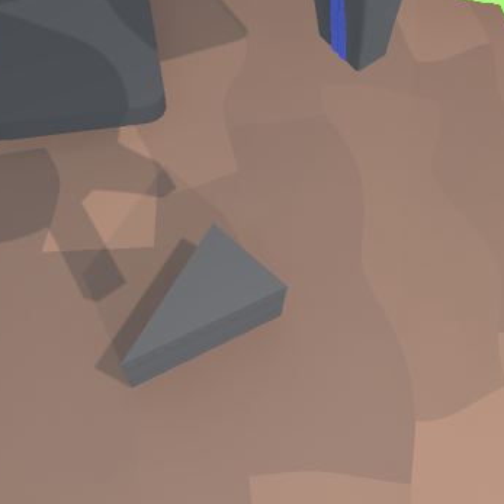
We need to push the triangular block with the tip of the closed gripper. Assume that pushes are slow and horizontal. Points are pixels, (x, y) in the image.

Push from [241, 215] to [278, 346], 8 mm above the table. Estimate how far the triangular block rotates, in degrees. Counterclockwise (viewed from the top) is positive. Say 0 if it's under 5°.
-26

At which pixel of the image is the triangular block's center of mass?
[210, 303]

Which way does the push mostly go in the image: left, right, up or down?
down
